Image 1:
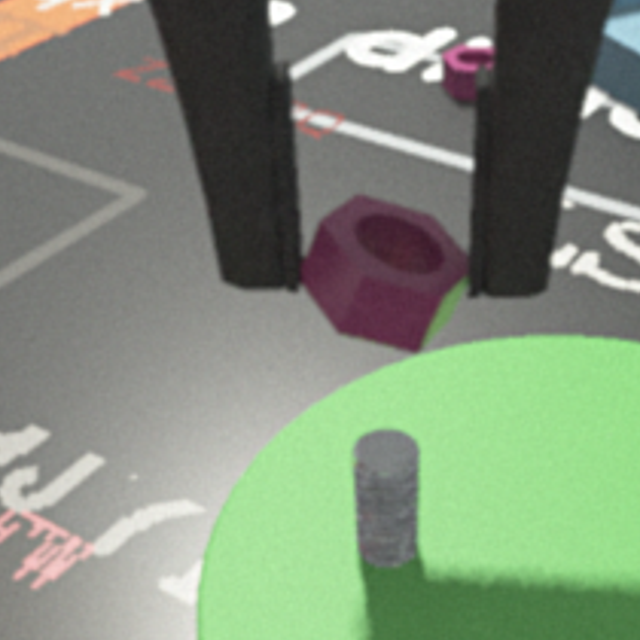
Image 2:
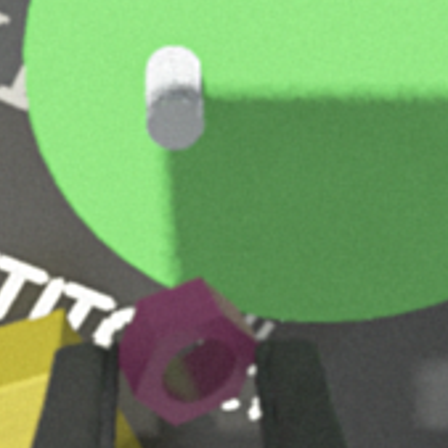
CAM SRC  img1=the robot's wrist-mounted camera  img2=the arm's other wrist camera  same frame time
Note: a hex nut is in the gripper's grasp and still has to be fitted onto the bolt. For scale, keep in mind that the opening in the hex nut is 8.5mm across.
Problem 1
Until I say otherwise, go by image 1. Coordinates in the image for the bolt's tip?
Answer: (385, 448)
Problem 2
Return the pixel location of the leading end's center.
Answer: (373, 302)
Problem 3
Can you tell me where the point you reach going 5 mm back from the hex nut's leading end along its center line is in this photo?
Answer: (392, 259)
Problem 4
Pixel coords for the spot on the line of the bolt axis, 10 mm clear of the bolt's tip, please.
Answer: (385, 380)
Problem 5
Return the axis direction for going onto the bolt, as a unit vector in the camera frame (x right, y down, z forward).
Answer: [-0.01, 0.77, 0.64]
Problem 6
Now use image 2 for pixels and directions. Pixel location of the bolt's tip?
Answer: (174, 126)
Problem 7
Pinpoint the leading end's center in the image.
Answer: (176, 328)
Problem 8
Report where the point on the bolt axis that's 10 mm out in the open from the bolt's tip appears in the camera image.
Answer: (174, 169)
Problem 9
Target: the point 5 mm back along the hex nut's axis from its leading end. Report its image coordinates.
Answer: (192, 359)
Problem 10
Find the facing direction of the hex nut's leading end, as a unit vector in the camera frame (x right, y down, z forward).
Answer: [-0.36, -0.38, 0.85]
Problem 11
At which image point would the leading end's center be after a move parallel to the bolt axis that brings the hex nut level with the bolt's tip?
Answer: (174, 187)
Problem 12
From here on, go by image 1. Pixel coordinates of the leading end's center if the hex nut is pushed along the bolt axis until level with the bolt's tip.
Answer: (378, 510)
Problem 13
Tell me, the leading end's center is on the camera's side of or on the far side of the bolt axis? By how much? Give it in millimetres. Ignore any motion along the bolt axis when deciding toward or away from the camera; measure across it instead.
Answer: Camera's side, 10 mm
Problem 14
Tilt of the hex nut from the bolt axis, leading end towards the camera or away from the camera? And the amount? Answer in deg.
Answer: Away, 1°
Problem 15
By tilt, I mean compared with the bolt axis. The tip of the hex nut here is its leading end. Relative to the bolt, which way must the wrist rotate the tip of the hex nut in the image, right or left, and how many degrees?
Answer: Right, 21 degrees
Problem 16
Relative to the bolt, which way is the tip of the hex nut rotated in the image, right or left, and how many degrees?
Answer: Left, 21 degrees
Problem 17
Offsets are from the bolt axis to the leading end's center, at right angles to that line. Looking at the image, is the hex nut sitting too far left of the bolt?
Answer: Yes
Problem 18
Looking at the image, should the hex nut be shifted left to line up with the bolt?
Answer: No
